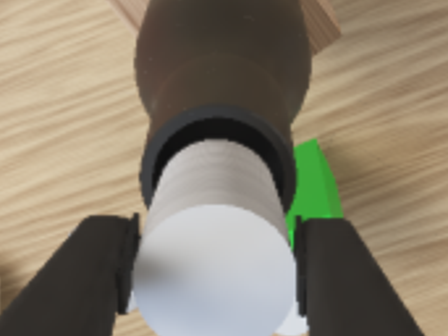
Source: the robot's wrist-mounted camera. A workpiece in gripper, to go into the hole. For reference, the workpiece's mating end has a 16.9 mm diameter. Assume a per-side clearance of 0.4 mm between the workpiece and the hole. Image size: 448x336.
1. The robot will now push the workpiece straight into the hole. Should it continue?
Yes. It's lined up and straight, so slide it straight in.
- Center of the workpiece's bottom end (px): (216, 195)
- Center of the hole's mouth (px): (218, 180)
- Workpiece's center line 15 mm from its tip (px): (215, 240)
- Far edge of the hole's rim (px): (215, 241)
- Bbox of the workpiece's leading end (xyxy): [158, 140, 274, 249]
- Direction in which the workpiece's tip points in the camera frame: [-0.03, -0.33, 0.94]
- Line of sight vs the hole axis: 20°
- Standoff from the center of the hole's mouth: 6 mm
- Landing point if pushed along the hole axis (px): (217, 178)
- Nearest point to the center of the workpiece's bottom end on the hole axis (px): (217, 197)
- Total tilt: 1°
